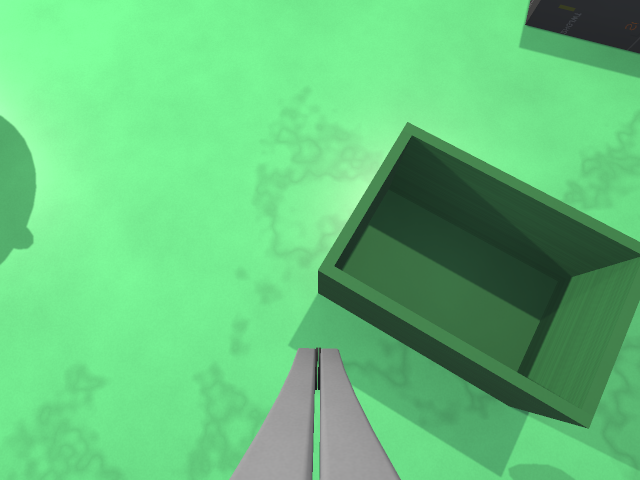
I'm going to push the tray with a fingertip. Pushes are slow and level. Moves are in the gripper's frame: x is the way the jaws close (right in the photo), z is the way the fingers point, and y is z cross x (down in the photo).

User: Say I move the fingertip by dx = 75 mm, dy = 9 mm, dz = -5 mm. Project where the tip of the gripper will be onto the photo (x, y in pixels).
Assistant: [543, 390]

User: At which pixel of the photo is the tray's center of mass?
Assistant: [458, 277]

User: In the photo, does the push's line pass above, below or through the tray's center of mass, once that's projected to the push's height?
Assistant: Below it

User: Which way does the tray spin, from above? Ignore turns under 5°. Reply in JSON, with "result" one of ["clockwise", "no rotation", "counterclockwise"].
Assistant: {"result": "counterclockwise"}
